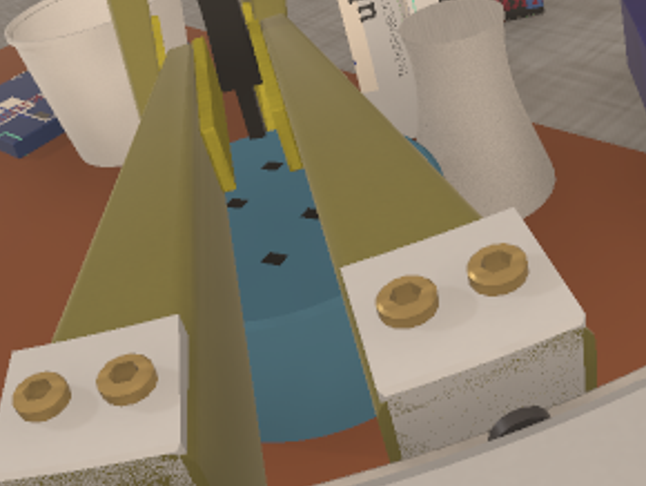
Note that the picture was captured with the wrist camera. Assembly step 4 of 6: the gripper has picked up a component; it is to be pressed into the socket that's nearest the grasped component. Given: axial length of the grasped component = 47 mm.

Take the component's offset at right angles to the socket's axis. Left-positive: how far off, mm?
1.0 mm
